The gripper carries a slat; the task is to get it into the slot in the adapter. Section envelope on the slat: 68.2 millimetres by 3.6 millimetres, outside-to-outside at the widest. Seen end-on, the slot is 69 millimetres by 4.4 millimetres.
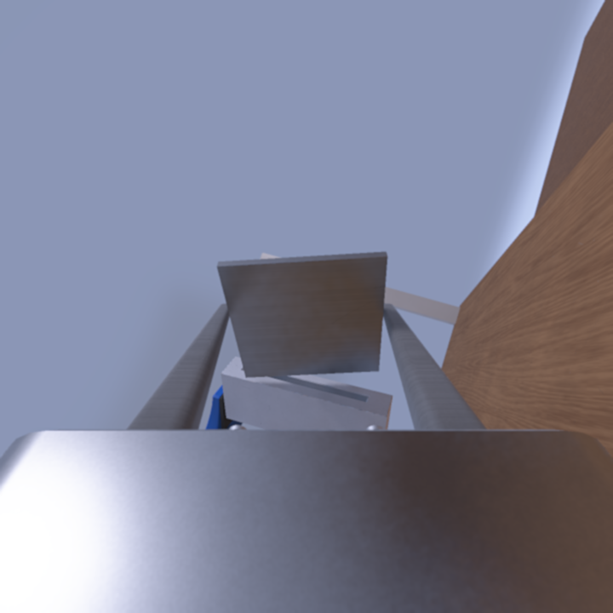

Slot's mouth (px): (302, 382)
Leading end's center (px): (311, 372)
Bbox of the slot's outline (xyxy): [241, 364, 368, 401]
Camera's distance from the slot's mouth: 21.6 cm
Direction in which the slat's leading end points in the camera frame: [0.07, 0.75, 0.66]
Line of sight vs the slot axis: 49.1°
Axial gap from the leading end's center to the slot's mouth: 6.8 mm
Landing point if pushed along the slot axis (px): (311, 382)
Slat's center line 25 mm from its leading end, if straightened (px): (312, 331)

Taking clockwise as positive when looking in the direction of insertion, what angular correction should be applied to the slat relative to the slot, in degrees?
20.3°

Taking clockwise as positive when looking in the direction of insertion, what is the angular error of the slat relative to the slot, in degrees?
-20.3°

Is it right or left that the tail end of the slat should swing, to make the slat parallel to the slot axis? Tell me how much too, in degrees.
4.3° right

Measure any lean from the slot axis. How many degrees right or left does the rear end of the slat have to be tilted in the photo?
4.3° right.

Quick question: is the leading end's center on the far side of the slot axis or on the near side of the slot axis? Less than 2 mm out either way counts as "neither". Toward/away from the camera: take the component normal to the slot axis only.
neither

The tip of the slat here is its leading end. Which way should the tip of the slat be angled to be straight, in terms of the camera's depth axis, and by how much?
Toward the camera, 10.8°

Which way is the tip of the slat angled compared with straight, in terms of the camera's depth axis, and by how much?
Away from the camera, 10.8°

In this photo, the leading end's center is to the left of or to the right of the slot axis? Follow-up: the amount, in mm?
4.9 mm right
